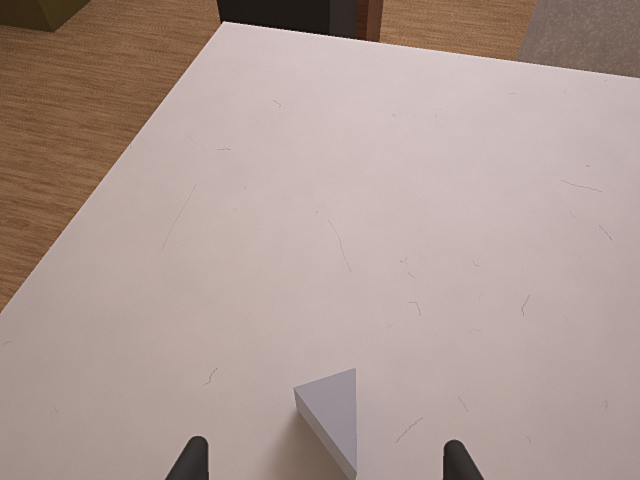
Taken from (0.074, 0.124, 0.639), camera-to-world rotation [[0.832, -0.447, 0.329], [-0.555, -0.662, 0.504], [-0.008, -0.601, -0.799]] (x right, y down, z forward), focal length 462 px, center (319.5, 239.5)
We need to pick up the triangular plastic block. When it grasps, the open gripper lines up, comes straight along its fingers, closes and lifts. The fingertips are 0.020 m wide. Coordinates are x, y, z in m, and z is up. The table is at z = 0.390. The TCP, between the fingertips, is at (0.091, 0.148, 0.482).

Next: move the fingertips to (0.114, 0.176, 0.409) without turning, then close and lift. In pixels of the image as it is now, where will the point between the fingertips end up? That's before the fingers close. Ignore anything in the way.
(333, 417)

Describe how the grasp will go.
It's held firmly, and lifts cleanly.
